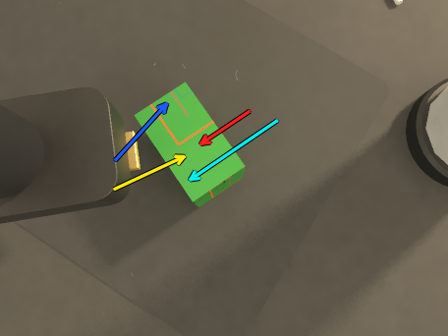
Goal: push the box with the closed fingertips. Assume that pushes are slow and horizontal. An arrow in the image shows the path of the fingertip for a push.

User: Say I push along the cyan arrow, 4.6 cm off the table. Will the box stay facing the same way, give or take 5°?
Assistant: No
